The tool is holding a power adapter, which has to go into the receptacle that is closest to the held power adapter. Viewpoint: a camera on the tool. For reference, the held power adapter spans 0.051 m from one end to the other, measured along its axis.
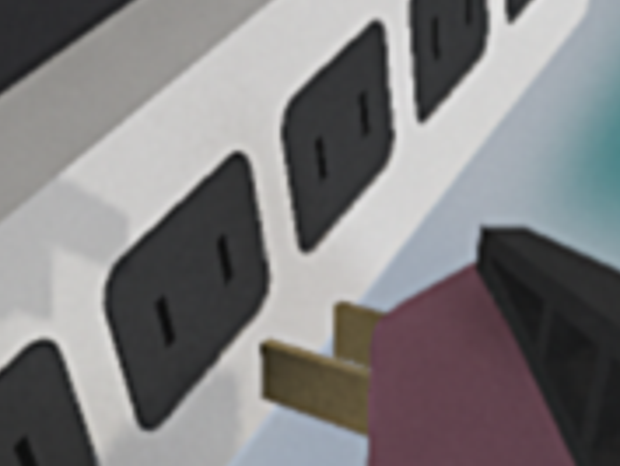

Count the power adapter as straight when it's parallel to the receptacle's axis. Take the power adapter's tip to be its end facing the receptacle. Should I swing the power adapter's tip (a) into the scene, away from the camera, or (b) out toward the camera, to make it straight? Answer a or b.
b

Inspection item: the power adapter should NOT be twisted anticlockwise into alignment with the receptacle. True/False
False

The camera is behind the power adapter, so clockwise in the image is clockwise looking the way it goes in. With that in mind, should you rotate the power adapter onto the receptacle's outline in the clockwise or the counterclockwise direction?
Rotate it in the counterclockwise direction.

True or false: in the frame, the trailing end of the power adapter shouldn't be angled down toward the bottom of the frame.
True

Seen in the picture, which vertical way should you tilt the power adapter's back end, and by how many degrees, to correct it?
Up, 2°

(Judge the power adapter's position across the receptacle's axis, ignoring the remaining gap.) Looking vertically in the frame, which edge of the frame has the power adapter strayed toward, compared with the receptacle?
The bottom edge

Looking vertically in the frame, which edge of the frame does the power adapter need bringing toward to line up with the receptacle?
The top edge

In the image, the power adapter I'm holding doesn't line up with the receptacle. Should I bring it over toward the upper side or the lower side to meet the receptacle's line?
upper

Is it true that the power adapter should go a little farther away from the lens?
Yes

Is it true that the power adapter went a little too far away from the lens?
No

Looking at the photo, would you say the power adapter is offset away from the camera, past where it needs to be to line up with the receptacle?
No
